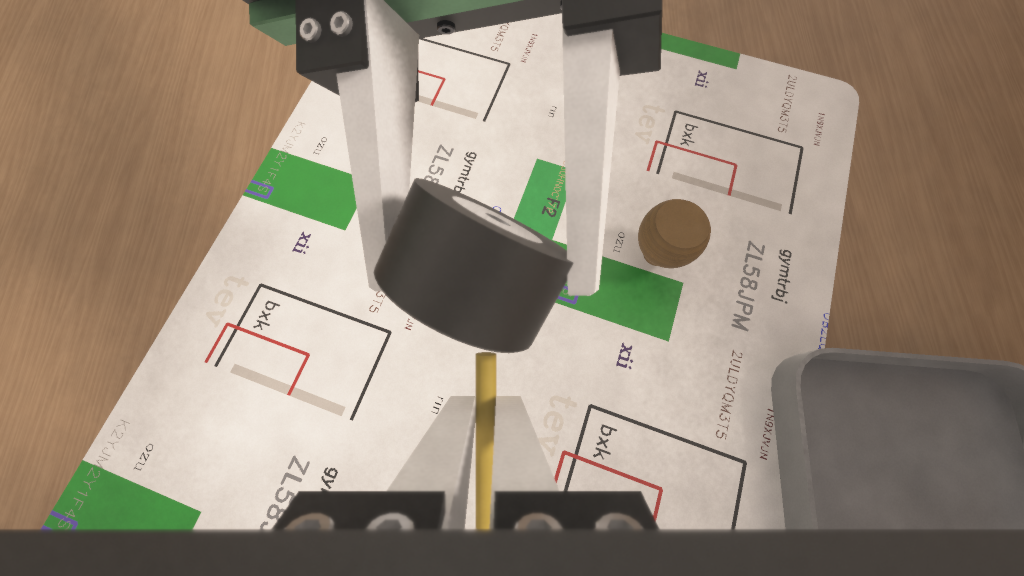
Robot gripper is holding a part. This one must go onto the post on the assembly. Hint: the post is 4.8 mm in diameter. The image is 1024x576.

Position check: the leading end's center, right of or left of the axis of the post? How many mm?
Left, 7.0 mm

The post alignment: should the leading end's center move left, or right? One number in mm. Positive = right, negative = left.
7.0
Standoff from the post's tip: 11.1 mm
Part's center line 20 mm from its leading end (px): (494,226)
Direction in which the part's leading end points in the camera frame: [-0.45, 0.87, 0.21]
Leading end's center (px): (454,305)

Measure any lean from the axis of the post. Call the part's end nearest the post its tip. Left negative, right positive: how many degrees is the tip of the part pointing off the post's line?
-26°

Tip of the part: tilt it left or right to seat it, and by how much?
Right by 26°
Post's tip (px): (485,354)
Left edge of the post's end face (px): (475,354)

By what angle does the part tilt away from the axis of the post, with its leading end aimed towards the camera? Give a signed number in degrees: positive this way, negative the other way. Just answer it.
-14

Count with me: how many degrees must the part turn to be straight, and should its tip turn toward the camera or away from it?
14 degrees, toward the camera.
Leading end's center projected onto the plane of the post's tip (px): (454,355)
